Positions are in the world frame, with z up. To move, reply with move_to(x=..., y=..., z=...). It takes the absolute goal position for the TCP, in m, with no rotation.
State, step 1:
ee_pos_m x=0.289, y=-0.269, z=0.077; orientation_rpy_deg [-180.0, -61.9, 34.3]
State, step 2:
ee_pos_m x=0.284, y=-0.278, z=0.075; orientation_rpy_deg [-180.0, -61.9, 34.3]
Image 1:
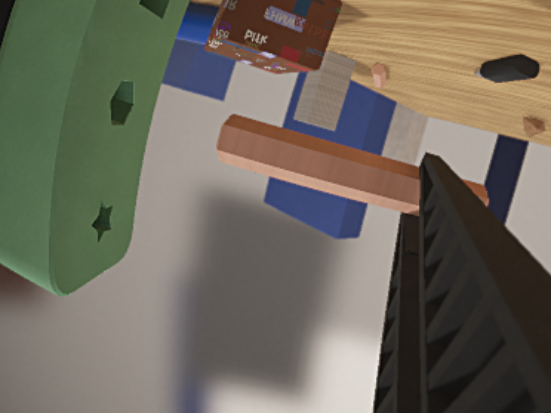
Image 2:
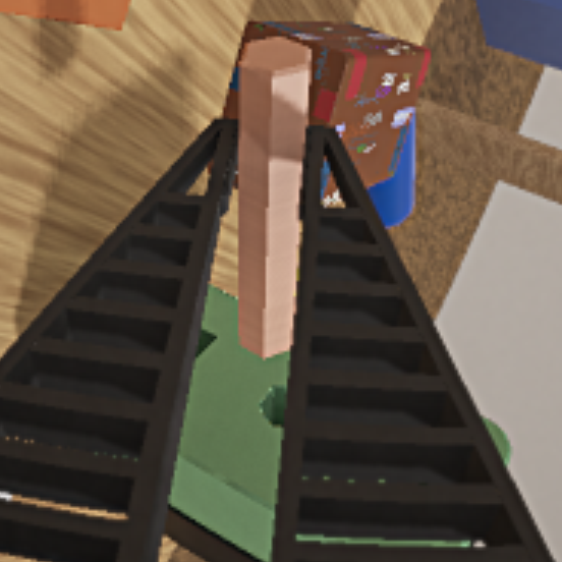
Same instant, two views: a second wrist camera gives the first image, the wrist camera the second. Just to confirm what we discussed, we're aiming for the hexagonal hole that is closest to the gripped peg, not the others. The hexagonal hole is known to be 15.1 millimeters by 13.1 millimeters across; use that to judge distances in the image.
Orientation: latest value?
[-180.0, -61.9, 34.3]
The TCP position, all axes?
x=0.284, y=-0.278, z=0.075
